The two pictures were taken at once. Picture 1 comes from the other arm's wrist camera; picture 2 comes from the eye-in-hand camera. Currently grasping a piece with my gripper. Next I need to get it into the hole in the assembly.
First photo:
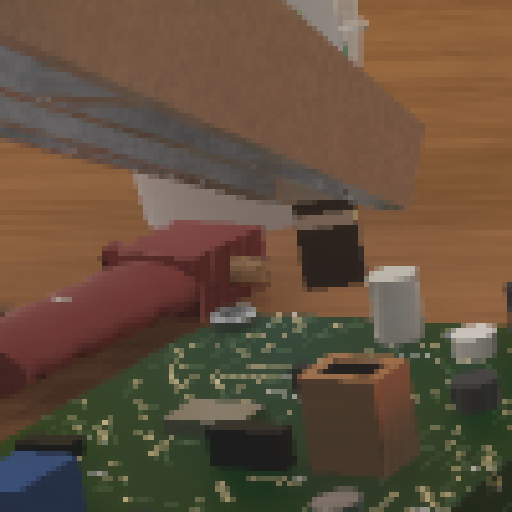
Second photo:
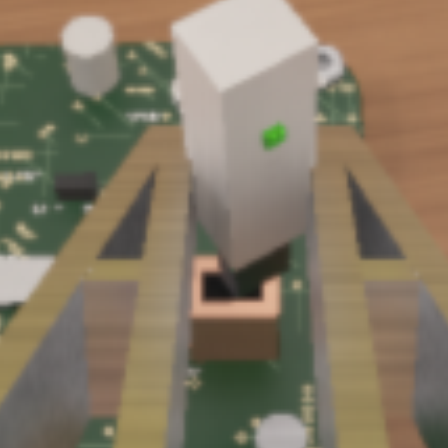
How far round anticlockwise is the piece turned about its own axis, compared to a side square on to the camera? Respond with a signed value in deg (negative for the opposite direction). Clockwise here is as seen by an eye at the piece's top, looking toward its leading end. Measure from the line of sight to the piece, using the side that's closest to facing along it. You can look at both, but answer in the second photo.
29

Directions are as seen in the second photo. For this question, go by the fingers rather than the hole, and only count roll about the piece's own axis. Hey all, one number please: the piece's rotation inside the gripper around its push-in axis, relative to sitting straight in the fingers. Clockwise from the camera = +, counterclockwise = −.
-31°

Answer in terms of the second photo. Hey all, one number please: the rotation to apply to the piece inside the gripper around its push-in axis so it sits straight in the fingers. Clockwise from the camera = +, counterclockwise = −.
31°

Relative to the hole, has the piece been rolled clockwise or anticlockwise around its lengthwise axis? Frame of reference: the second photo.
Anticlockwise

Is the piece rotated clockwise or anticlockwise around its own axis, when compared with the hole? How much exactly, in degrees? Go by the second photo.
Anticlockwise, 31°

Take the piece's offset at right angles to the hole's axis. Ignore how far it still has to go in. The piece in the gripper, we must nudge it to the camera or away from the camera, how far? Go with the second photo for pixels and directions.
Away from the camera, 5.0 mm.

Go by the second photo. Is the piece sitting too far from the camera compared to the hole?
No
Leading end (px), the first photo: (335, 282)
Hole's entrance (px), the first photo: (352, 367)
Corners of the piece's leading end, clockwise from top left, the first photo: (306, 281), (366, 273), (365, 283), (305, 291)
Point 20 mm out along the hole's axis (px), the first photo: (328, 203)
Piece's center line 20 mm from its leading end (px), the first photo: (310, 111)
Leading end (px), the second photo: (255, 272)
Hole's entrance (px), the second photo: (231, 286)
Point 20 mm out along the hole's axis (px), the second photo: (224, 194)
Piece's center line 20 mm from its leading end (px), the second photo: (250, 169)
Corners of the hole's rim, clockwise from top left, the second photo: (201, 271), (262, 270), (262, 301), (201, 302)
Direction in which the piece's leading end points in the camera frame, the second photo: [0.02, 0.55, 0.83]
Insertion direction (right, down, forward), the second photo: [0.02, 0.55, 0.83]
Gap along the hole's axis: 0.0123 m
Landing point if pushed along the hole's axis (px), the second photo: (257, 324)
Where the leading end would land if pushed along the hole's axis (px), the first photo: (350, 384)

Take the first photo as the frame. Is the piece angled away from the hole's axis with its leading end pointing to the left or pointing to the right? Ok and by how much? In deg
0°

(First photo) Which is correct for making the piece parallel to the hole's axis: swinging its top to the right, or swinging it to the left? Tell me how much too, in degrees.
0°
